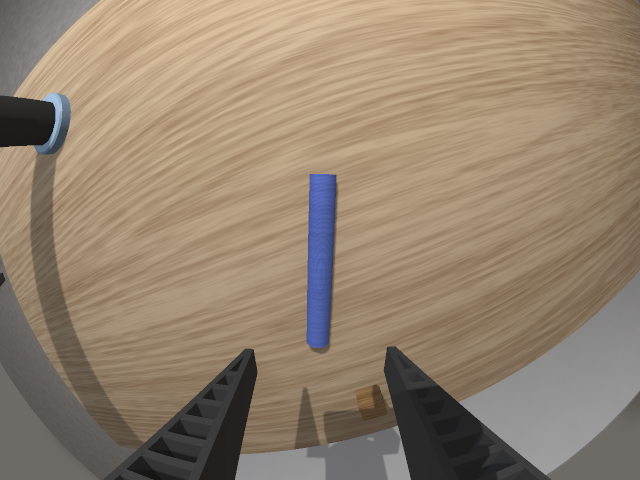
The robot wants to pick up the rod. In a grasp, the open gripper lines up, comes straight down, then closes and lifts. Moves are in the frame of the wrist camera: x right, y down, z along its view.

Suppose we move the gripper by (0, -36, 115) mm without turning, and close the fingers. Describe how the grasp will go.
The fingers miss it, and close on air.
